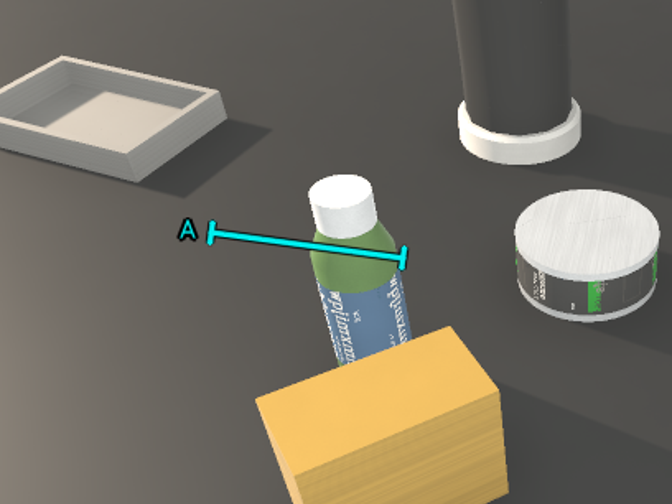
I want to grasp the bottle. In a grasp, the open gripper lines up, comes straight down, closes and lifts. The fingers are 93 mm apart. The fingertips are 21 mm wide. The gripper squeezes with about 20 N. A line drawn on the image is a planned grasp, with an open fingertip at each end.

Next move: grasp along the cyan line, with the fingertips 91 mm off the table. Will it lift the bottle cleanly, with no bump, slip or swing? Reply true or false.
false
